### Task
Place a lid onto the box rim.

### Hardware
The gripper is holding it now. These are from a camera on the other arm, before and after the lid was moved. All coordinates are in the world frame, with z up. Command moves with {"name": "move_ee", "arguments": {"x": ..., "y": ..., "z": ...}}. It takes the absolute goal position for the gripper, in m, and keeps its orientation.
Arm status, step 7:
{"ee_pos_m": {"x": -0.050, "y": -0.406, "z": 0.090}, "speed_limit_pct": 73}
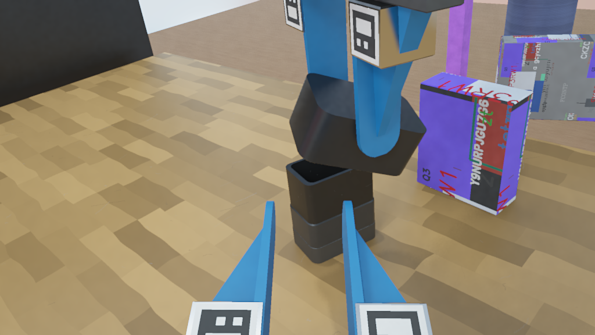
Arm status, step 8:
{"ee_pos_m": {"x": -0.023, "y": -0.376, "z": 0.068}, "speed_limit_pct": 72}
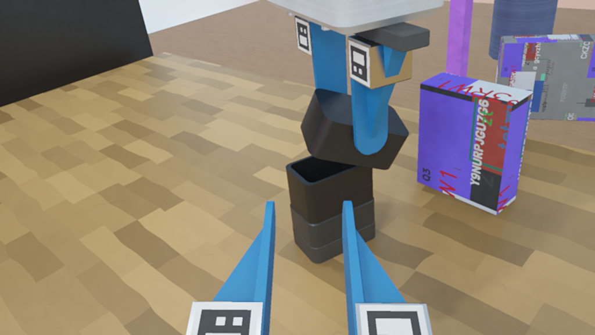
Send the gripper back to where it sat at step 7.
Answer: {"name": "move_ee", "arguments": {"x": -0.050, "y": -0.406, "z": 0.090}}

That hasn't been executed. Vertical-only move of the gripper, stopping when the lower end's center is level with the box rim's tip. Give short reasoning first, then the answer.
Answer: Now at {"x": -0.023, "y": -0.376, "z": 0.068}
Move by {"x": 0.000, "y": 0.000, "z": -0.012}
x: -0.023 + 0.000 = -0.023
y: -0.376 + 0.000 = -0.376
z: 0.068 - 0.012 = 0.056
Answer: {"name": "move_ee", "arguments": {"x": -0.023, "y": -0.376, "z": 0.056}}
